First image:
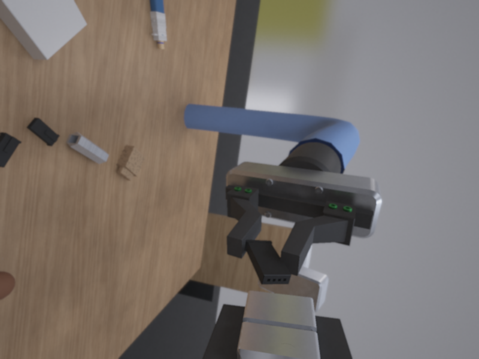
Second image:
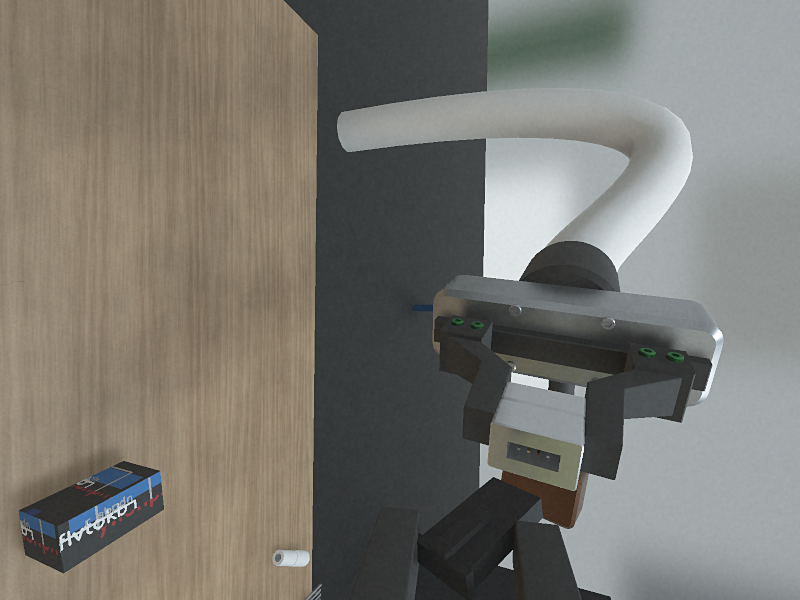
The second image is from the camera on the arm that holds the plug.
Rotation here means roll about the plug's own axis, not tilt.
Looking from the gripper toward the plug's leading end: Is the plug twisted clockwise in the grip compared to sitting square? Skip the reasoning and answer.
No
